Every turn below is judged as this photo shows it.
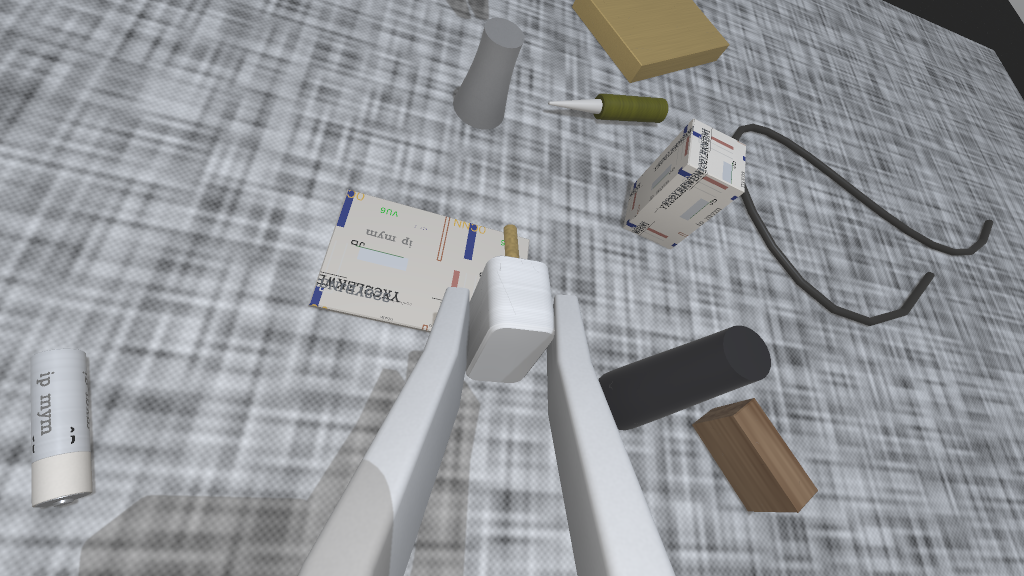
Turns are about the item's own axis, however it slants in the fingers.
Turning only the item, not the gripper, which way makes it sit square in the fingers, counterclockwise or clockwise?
Counterclockwise
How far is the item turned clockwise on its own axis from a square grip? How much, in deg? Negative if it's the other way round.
+16
